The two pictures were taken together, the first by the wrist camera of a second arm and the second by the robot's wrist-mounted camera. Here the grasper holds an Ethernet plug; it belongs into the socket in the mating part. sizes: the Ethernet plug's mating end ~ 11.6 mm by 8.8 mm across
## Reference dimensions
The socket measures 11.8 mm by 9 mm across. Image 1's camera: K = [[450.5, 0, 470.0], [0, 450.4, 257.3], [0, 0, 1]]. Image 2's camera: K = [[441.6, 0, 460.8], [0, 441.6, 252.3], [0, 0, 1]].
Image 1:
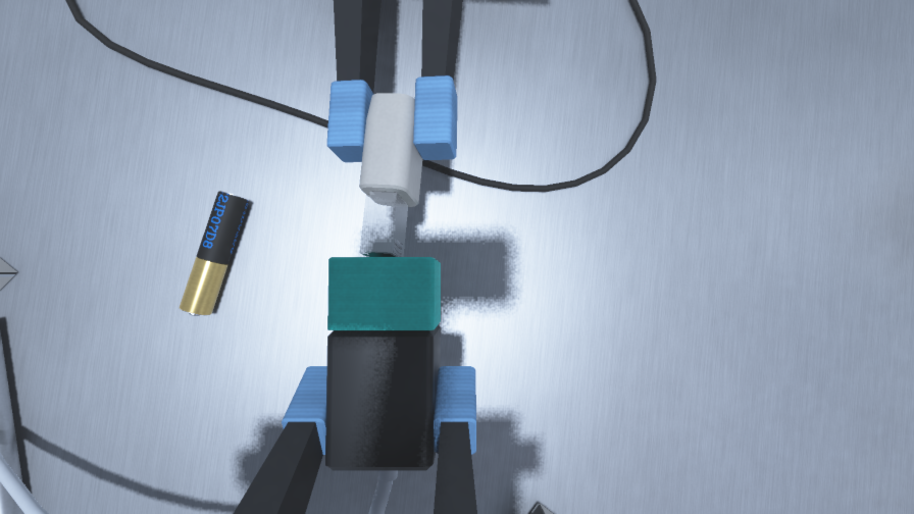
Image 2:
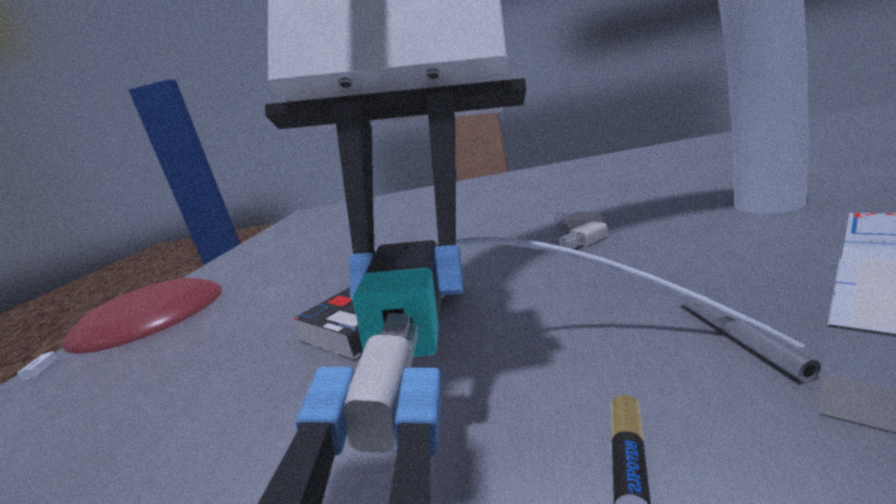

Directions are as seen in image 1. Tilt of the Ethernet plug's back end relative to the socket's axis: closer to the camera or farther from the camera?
Farther
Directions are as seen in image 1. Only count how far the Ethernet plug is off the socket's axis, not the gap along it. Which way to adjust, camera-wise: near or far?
Near.
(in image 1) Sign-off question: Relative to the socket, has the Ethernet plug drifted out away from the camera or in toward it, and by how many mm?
Out away from the camera, 1 mm
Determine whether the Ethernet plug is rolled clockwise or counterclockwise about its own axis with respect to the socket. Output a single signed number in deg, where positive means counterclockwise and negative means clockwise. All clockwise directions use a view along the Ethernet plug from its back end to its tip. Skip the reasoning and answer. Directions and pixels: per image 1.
-6
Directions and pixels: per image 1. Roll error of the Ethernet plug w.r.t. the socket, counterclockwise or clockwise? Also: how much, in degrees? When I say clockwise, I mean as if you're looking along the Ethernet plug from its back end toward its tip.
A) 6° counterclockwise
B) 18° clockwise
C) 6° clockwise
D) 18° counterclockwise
C
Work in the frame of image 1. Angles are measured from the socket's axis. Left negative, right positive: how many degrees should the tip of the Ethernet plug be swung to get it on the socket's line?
5°
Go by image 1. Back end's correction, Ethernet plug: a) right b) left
b
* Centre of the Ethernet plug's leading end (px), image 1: [384, 256]
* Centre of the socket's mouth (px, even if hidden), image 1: [390, 259]
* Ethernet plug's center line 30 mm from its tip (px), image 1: [395, 141]
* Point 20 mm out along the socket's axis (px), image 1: [390, 179]
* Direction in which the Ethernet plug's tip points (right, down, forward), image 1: [-0.07, 0.99, -0.14]
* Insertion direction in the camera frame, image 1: [0.00, 1.00, -0.05]
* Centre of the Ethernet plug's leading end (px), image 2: [400, 328]
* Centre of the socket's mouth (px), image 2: [395, 325]
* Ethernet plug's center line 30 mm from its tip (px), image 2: [378, 399]
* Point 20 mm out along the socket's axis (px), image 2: [385, 363]
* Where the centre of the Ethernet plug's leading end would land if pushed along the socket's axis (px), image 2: [400, 327]
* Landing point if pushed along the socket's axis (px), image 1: [384, 259]
